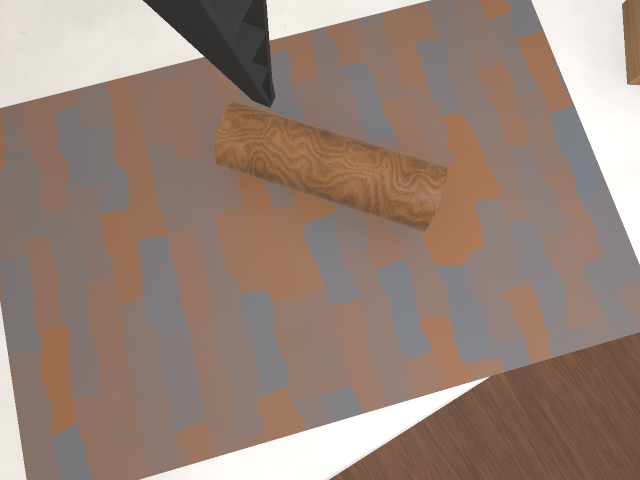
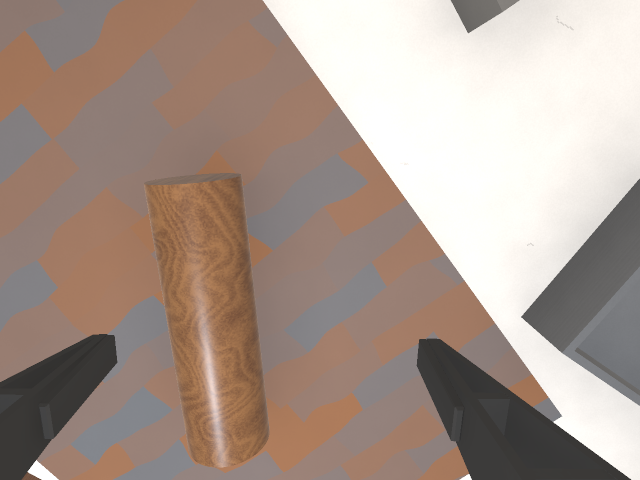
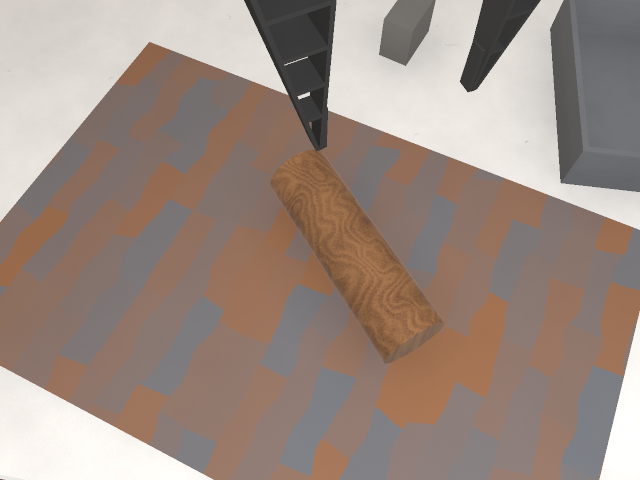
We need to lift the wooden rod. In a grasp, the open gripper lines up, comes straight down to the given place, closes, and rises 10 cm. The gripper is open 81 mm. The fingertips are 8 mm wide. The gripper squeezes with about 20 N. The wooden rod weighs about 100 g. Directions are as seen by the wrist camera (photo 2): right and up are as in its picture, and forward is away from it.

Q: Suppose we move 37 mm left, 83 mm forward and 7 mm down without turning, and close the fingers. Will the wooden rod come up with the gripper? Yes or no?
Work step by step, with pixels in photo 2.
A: Open fingertips: (124, 317) and (298, 319)
Their height above the table: 19 mm
Way in: clear.
The fingers overlap it by 21 mm from their tips.
Width at the pads: 40 mm
Once gripped, the pads press on it about 5° from head-on.
Weight: about 100 g
Center of mass: (213, 318), 1 mm horizontally from the middle of where it's gripped
The pads can hold that.
Answer: Yes

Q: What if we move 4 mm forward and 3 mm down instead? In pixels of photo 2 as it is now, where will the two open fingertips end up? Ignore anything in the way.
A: (123, 353) and (414, 357)

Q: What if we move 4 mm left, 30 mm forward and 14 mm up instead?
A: (146, 285) and (384, 289)
